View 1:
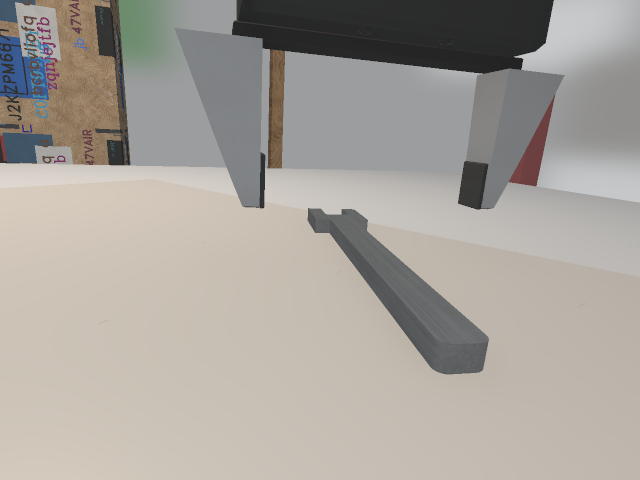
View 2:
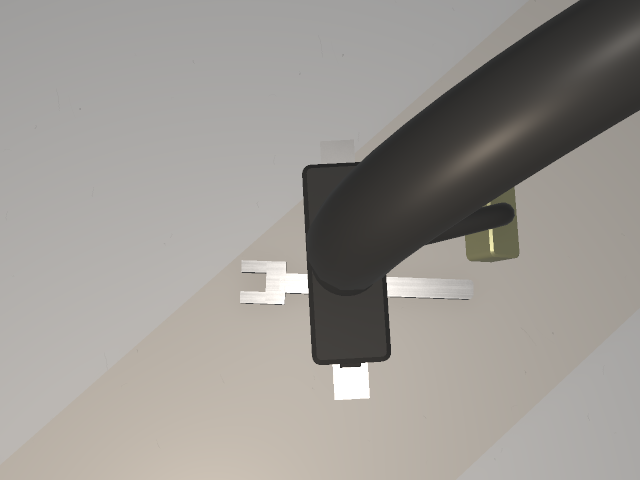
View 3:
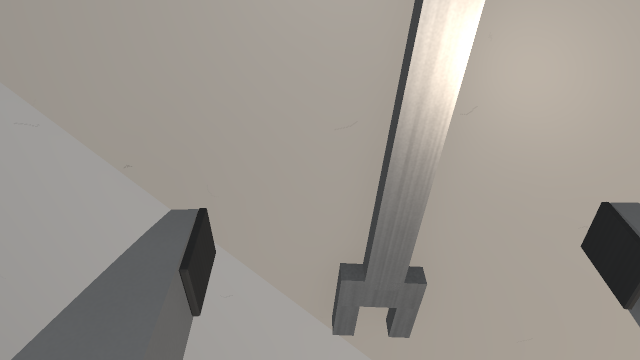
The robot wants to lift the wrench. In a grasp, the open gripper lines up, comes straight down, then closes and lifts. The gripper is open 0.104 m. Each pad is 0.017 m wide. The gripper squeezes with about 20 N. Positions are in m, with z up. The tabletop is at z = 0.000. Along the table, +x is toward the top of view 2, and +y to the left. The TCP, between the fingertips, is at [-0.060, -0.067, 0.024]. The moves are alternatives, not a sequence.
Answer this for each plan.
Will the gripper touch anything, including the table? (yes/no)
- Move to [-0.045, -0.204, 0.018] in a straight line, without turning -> no
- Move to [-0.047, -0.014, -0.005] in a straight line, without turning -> yes
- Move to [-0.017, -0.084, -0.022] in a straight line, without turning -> yes
